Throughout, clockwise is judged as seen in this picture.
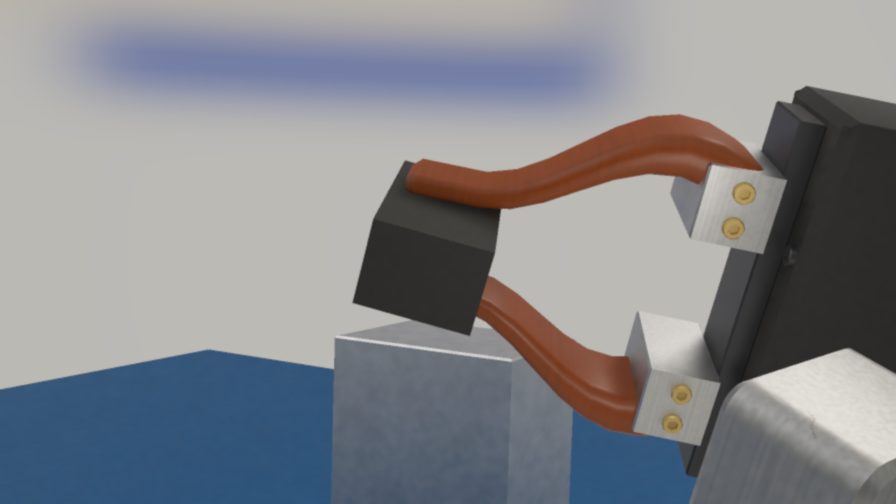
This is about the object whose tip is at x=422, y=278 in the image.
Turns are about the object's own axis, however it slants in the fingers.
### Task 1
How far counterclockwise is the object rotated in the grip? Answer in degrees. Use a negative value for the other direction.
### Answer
-4.3
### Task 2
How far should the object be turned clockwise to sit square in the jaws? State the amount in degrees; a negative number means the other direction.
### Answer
-4.3
